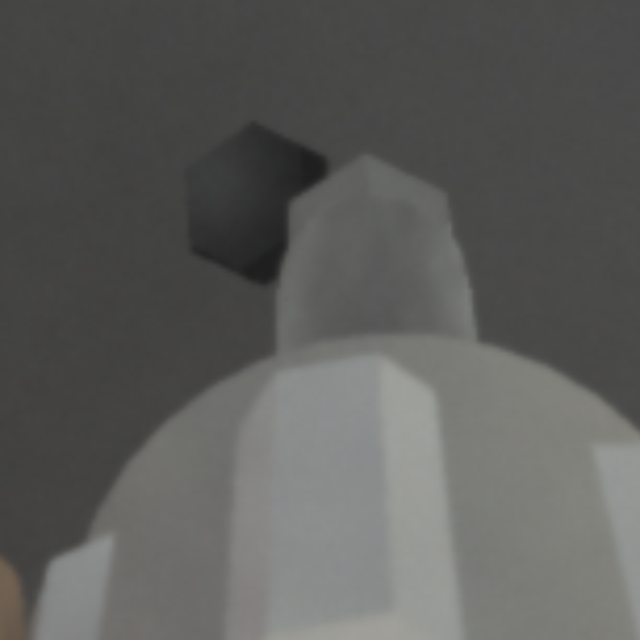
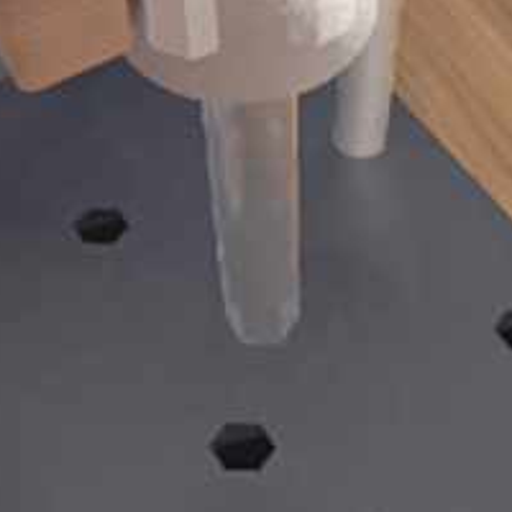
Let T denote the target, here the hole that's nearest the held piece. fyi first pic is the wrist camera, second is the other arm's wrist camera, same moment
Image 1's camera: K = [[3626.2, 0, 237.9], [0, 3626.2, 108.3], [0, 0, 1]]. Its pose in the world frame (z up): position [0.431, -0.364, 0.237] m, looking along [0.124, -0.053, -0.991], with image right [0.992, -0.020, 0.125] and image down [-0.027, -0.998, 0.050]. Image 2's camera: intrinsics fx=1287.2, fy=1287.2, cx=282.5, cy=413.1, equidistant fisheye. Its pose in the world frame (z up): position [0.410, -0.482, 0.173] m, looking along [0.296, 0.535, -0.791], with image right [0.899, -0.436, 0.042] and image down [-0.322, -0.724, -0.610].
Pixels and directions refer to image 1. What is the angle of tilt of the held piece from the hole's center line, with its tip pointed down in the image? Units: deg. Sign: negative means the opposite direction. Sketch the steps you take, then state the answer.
Tip at (370, 238)
50 mm back along its center line: (390, 559)
If it were straight, that would be at (572, 346)
The difference has a component of 214.8 px down in the image
At about 24.92 px/mm, that's 214.8 / 24.92 = 8.6 mm
Its tail end leans asin(8.6 / 50) = 10° that way, so its tip points up in the image
Final answer: -10
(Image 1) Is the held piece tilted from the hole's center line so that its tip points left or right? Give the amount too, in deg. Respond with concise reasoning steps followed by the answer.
Tip at (370, 238)
50 mm back along its center line: (390, 559)
If it were straight, that would be at (572, 346)
The difference has a component of 175.3 px left
At about 24.67 px/mm, that's 175.3 / 24.67 = 7.1 mm
Its tail end leans asin(7.1 / 50) = 8° that way, so its tip points right
Final answer: 8° right
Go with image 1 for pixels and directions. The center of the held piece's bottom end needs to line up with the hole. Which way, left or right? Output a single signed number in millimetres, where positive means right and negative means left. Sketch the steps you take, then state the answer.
Tip at (370, 238), hole at (258, 204)
Gap along the axis ≈ 27.1 mm
Pushed straight in, it lands at (298, 200)
Its miss has a component of 40.0 px right
Scale that way ≈ 16.3 px/mm
Offset = 40.0 / 16.3 = 2.5 mm
Final answer: -2.5
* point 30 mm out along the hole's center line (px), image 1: (333, 248)
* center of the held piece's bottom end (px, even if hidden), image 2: (262, 318)
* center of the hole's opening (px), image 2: (242, 446)
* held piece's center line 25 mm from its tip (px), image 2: (256, 211)
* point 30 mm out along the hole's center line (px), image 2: (246, 309)
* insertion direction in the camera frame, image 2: [-0.04, 0.61, 0.79]
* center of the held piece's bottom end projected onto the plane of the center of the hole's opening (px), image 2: (257, 440)
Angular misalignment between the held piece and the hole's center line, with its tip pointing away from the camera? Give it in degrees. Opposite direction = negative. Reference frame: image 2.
13
